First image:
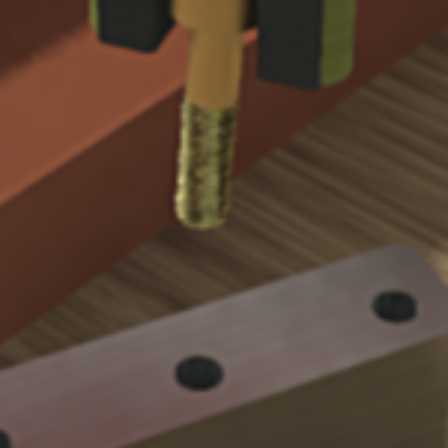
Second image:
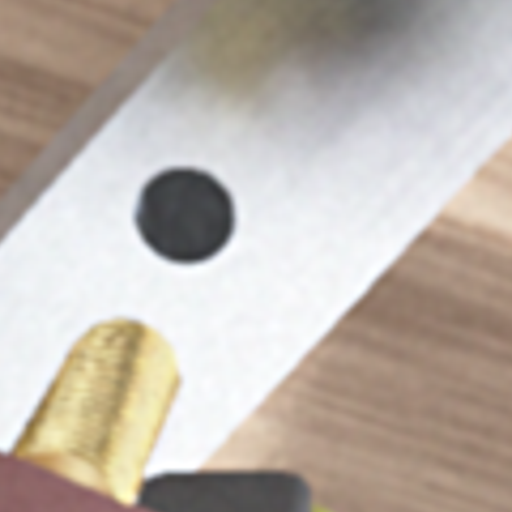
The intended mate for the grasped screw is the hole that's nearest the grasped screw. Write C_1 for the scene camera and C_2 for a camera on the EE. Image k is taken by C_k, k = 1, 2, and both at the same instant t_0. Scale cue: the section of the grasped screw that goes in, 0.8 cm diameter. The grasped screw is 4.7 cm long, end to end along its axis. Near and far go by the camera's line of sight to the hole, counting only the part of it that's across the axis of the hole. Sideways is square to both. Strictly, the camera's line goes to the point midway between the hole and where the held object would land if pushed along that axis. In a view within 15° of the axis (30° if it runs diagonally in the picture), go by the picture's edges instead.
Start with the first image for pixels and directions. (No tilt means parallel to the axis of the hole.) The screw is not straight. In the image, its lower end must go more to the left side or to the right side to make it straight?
right
